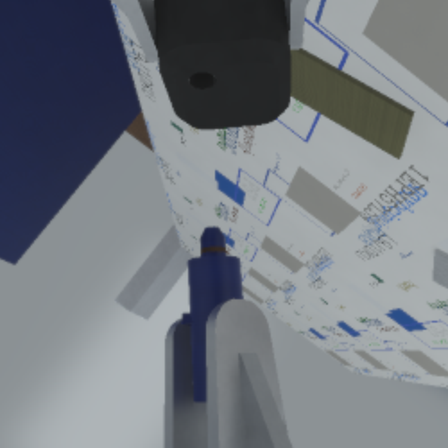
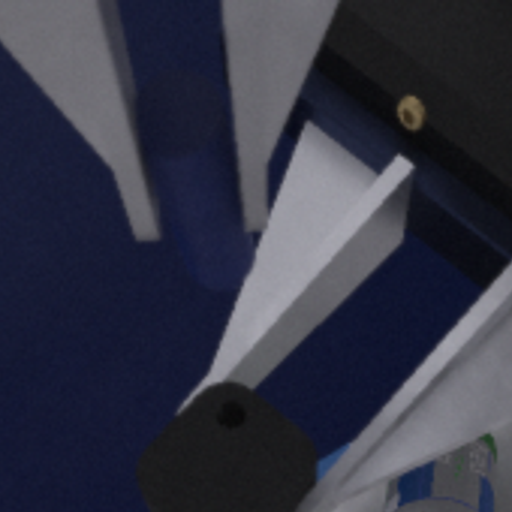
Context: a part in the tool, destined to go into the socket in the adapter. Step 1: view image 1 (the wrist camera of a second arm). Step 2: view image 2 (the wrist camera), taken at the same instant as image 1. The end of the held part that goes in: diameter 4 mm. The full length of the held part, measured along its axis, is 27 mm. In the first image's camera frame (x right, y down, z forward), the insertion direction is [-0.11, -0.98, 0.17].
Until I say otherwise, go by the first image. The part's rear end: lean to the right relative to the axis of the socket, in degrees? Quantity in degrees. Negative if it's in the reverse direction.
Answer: -1
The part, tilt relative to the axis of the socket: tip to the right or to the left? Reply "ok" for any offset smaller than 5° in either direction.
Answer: ok
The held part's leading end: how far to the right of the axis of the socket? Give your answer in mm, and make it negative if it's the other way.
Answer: -1
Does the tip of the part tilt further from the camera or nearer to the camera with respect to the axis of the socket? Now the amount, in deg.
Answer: nearer, 6°
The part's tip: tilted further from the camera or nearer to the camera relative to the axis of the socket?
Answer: nearer
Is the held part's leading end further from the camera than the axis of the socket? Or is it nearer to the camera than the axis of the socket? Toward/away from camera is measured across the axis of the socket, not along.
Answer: nearer
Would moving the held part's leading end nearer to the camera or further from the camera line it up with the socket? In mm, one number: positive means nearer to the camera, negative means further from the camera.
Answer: -4
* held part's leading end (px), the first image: (212, 228)
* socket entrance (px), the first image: (202, 81)
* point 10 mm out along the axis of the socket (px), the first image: (207, 134)
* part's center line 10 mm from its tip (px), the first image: (216, 291)
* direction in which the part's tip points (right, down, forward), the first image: [-0.07, -0.99, 0.07]
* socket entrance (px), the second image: (231, 414)
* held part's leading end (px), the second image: (228, 282)
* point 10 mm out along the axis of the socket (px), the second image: (225, 380)
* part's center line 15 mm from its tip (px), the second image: (203, 199)
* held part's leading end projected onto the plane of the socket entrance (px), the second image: (245, 397)
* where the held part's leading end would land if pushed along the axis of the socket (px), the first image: (198, 67)
